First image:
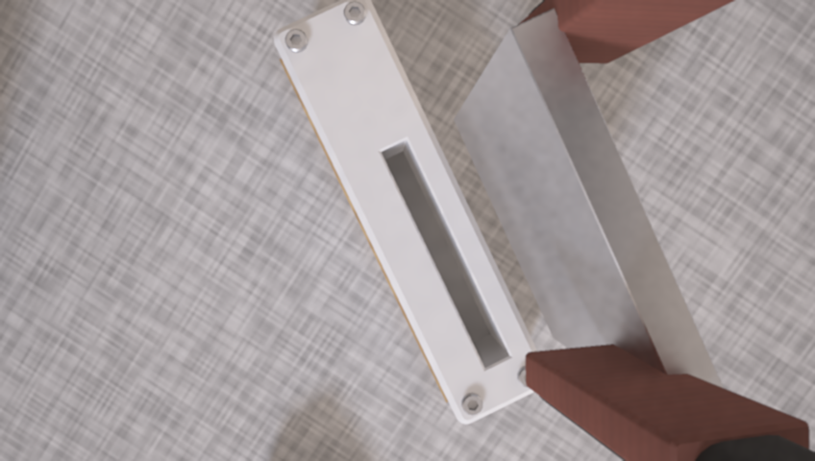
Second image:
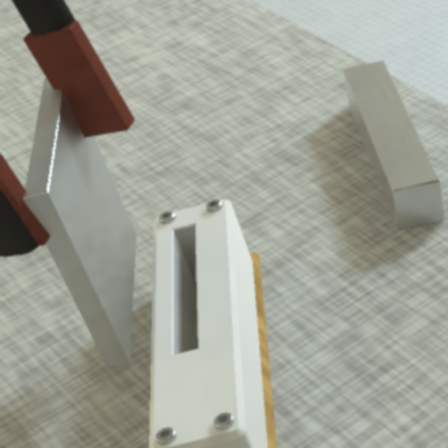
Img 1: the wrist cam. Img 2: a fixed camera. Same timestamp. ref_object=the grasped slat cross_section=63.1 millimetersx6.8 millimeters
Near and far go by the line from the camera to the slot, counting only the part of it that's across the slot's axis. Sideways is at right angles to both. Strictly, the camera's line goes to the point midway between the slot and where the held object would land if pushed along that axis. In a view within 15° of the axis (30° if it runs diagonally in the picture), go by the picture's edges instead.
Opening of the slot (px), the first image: (446, 255)
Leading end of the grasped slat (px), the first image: (515, 223)
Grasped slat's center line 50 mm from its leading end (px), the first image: (584, 225)
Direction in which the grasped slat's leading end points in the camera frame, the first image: [-0.03, -0.02, 1.00]
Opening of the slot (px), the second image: (184, 285)
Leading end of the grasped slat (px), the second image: (123, 297)
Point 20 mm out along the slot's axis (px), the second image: (164, 237)
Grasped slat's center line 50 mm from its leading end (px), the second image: (66, 175)
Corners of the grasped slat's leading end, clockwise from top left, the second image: (117, 240), (136, 235), (129, 363), (107, 368)
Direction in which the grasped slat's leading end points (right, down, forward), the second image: [0.15, 0.76, 0.64]
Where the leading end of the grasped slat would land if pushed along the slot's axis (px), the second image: (123, 299)
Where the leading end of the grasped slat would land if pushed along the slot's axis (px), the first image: (514, 223)
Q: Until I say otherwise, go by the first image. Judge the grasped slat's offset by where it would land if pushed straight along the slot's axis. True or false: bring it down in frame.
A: True
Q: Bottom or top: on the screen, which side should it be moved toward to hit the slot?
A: bottom
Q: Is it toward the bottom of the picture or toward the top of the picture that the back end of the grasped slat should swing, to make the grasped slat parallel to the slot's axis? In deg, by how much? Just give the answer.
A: Down, 1°
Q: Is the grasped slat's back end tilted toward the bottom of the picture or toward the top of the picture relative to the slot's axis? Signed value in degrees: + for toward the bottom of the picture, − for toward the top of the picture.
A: -1
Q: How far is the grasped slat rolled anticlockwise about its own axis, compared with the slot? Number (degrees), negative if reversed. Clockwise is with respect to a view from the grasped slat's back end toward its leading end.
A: -1
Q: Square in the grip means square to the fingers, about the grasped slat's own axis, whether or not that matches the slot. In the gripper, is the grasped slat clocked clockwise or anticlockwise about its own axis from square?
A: Anticlockwise
